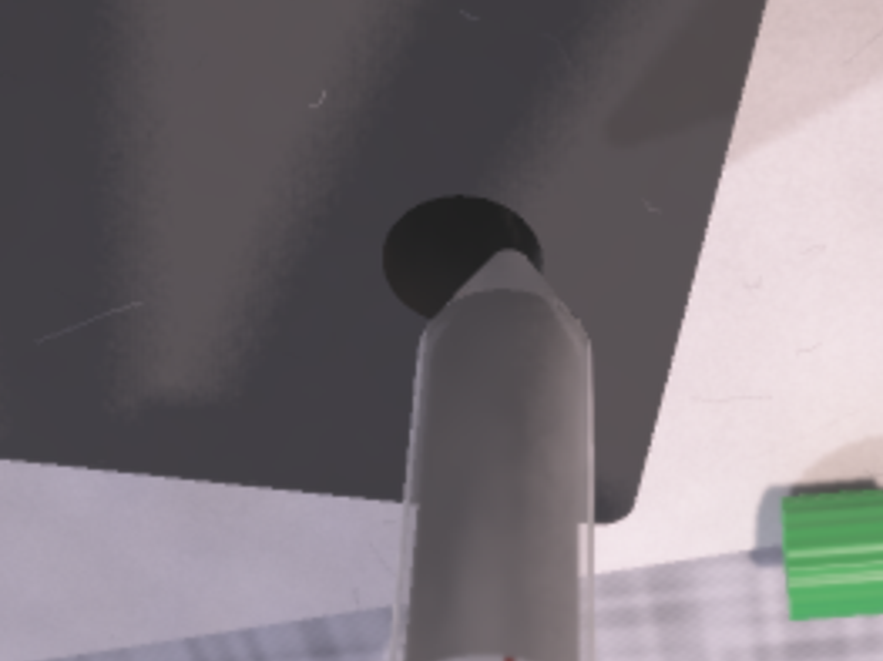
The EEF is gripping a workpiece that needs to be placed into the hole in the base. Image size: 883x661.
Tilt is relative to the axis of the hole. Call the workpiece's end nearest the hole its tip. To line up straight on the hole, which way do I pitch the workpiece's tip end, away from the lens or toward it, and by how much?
Toward the lens, 2°
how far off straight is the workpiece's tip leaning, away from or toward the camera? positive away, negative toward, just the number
+2°
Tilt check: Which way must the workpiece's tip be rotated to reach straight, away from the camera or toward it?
The tip must be rotated 2° toward the camera.
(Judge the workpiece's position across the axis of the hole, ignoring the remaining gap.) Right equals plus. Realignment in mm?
-4 mm
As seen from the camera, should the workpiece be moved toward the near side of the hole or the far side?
far
